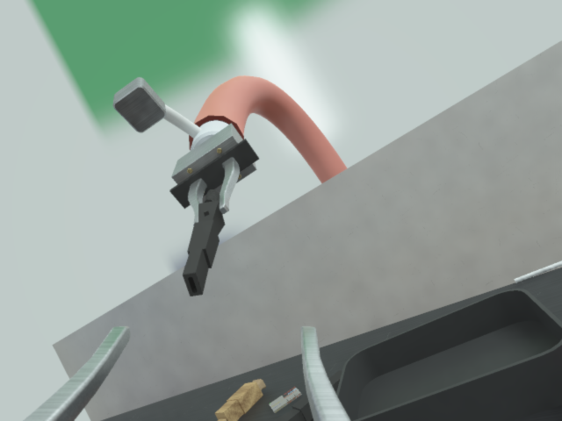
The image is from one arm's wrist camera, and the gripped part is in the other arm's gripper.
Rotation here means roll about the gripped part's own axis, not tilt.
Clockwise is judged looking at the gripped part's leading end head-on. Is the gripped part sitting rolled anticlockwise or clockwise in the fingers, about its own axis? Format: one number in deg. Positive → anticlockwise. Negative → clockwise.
-23
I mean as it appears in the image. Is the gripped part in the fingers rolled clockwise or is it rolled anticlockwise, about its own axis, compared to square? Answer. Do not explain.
clockwise
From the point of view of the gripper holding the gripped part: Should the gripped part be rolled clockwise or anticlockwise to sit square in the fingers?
clockwise
